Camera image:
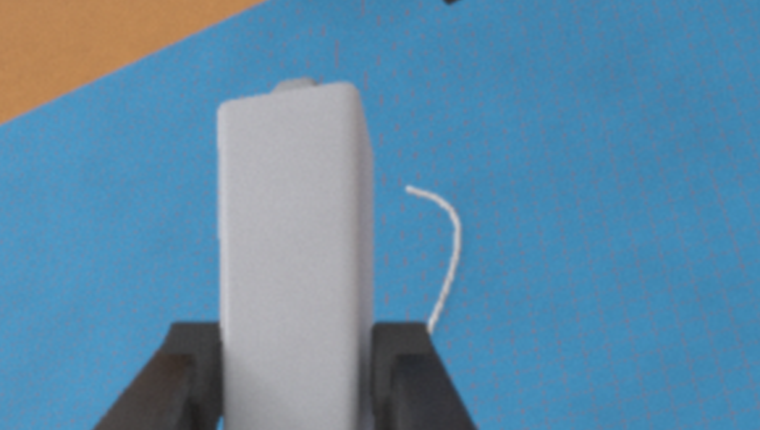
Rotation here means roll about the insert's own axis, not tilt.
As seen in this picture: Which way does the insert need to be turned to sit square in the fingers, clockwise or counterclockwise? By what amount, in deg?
clockwise, 11°
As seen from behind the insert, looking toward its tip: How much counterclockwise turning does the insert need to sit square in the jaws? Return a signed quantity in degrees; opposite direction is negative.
-11
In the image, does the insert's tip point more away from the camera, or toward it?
away
